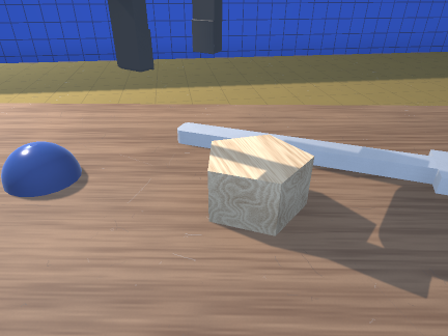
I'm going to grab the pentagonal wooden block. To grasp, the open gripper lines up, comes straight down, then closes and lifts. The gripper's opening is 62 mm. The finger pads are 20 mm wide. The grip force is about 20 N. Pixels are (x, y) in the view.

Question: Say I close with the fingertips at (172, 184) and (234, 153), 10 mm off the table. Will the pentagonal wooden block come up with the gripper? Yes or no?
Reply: No
